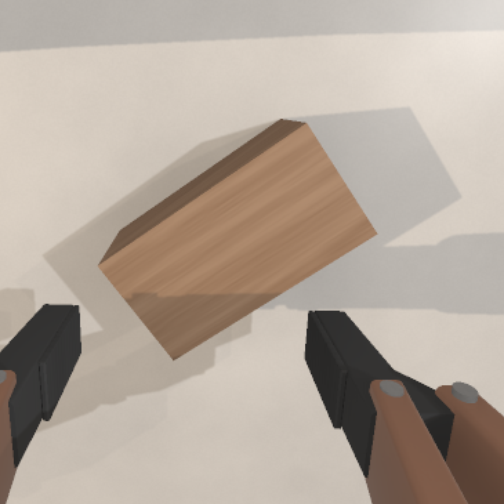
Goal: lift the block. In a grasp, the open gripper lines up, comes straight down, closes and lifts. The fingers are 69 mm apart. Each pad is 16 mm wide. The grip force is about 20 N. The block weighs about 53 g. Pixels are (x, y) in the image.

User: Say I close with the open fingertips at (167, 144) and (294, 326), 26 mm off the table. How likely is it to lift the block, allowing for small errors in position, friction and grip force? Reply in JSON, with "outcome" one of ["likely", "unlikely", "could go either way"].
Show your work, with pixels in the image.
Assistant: Way in: clear.
The fingers overlap it by 7 mm from their tips.
Width at the pads: 36 mm
Once gripped, the pads press on it head-on.
Weight: about 53 g
Center of mass: (230, 231), 1 mm horizontally from the middle of where it's gripped
The pads can hold that.
Answer: {"outcome": "likely"}
